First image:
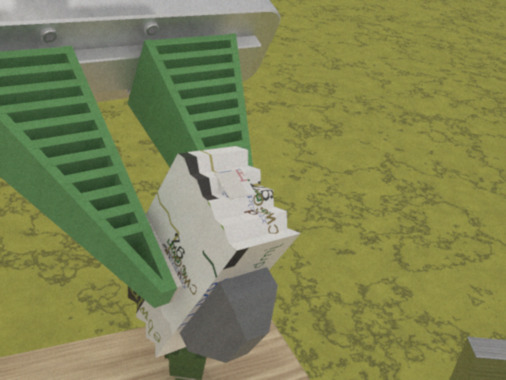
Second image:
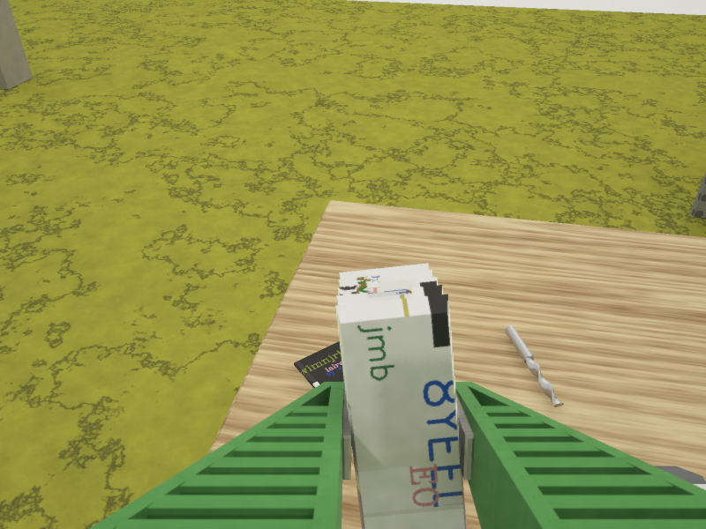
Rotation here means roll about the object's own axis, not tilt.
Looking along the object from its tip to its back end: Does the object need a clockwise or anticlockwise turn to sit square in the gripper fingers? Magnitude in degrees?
6° anticlockwise
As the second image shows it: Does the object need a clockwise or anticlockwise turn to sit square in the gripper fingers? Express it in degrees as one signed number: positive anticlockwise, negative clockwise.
-6
